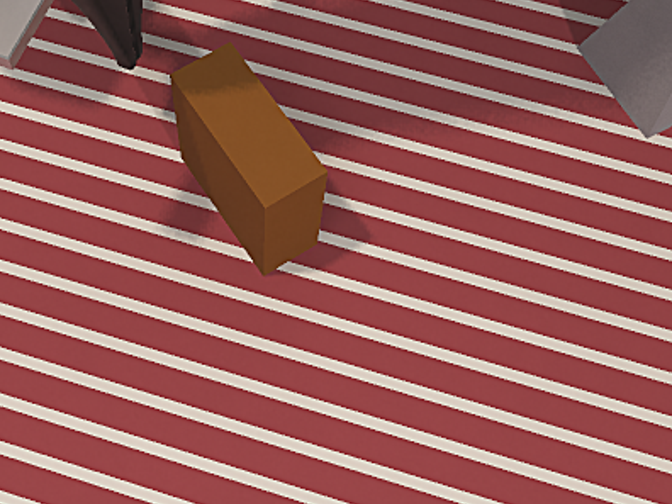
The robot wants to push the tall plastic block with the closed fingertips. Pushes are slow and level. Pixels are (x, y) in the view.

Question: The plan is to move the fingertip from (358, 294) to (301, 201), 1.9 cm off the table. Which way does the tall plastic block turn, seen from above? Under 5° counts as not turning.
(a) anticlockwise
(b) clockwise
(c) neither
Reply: a
